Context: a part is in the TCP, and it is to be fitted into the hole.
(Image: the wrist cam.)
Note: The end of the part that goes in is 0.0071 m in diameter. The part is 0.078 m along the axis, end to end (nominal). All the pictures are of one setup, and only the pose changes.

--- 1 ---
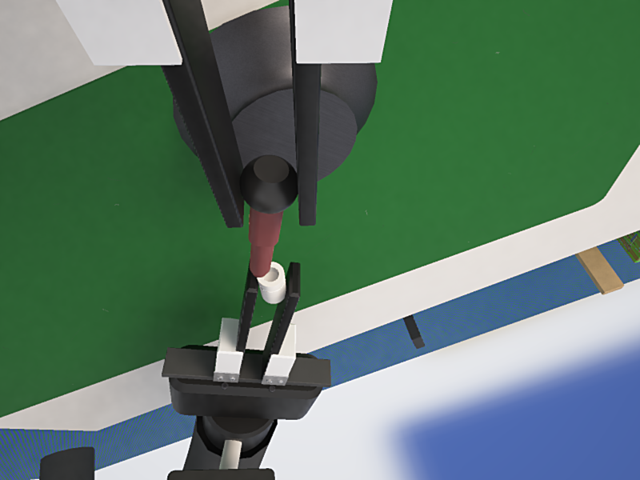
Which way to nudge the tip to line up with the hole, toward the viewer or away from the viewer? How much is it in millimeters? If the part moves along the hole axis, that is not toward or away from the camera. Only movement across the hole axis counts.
Away, 0.8 mm
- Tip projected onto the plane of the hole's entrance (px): (261, 277)

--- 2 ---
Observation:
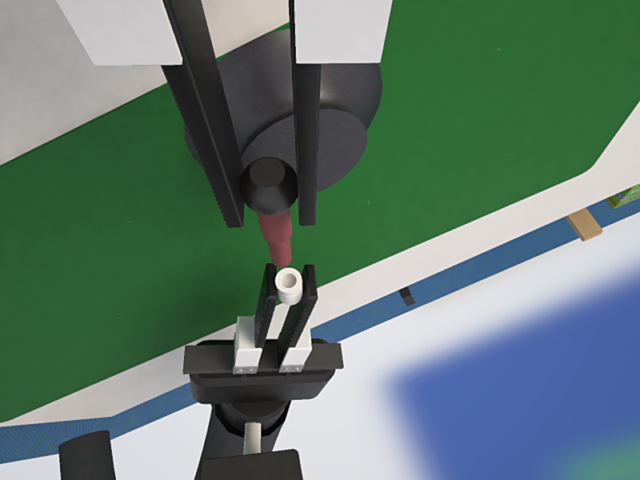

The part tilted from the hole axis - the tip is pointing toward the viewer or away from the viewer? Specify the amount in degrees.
0°

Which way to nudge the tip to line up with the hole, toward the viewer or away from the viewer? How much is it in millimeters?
Toward, 4.7 mm
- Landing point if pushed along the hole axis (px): (283, 272)

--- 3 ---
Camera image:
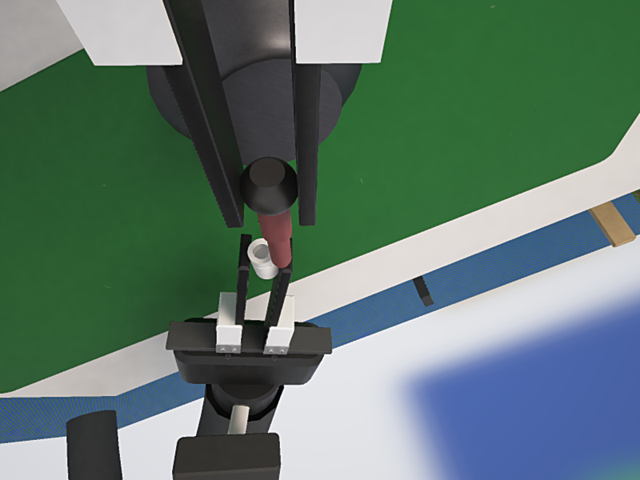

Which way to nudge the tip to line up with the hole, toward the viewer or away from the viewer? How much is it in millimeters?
Away, 9.1 mm
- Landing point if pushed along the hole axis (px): (282, 262)

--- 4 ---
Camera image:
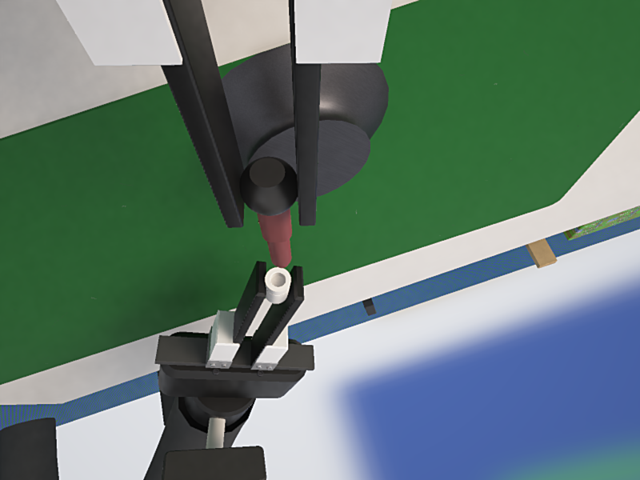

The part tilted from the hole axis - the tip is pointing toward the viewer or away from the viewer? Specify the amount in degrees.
Away, 1°

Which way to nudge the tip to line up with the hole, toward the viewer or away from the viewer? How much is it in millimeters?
Toward, 1.9 mm
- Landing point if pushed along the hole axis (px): (279, 276)

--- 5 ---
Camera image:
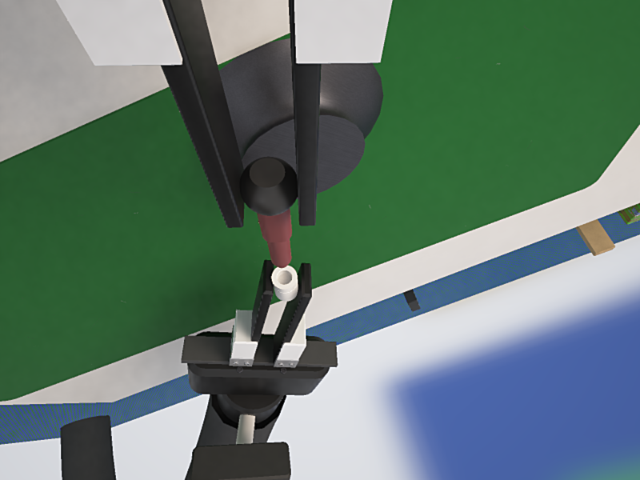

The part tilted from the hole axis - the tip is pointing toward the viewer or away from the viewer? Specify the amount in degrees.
0°

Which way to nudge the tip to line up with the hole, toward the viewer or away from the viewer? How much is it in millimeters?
0.0 mm
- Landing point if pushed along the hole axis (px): (284, 277)

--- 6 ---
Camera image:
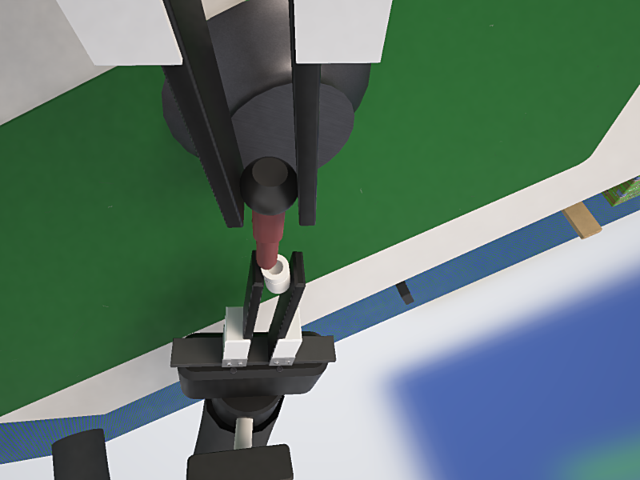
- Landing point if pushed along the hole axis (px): (267, 267)
